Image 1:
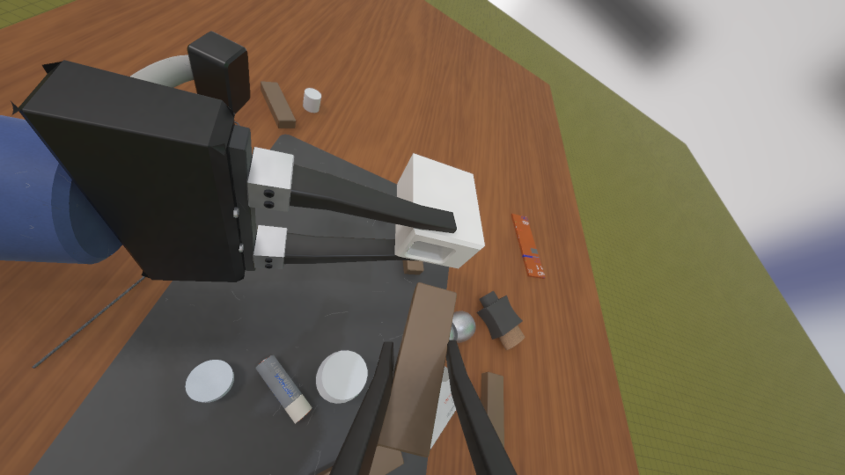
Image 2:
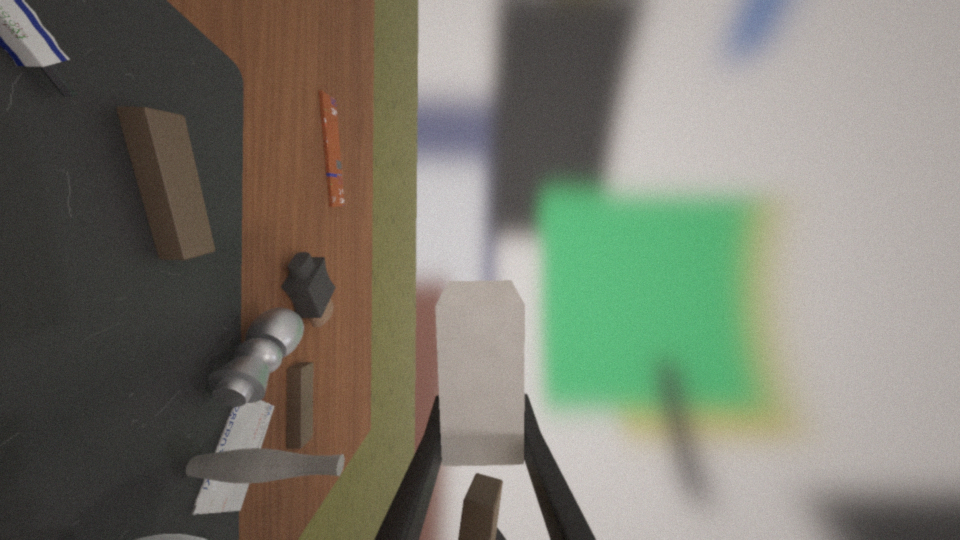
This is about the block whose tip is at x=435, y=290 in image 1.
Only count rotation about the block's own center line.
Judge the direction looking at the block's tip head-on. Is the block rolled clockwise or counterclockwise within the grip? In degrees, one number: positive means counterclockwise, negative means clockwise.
+9.5

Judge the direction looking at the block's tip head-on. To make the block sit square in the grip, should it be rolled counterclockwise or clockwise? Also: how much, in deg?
Clockwise, 9.5°
